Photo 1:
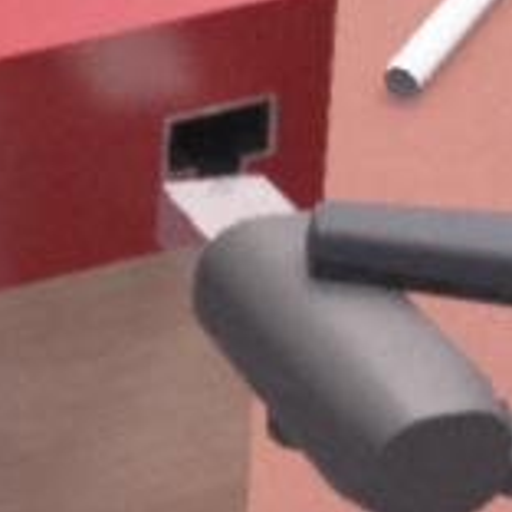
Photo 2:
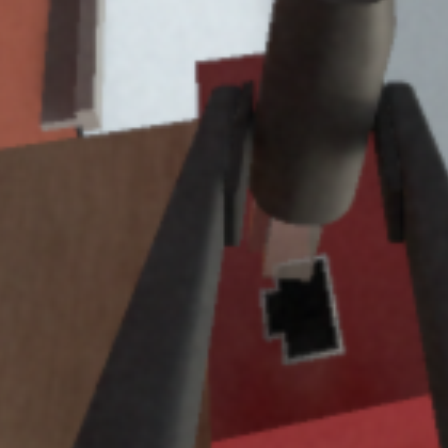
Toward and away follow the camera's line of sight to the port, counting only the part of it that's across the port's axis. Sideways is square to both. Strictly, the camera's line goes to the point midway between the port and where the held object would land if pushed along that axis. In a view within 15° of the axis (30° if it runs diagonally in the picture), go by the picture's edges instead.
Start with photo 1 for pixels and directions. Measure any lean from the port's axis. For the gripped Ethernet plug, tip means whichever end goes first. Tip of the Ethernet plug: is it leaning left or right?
Left.
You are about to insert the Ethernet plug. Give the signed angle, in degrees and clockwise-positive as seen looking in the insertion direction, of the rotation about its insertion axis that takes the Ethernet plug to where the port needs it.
-9°
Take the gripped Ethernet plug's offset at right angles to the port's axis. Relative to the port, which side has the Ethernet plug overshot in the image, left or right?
Left
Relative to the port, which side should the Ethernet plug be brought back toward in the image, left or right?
Right
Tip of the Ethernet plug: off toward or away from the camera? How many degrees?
Away, 8°
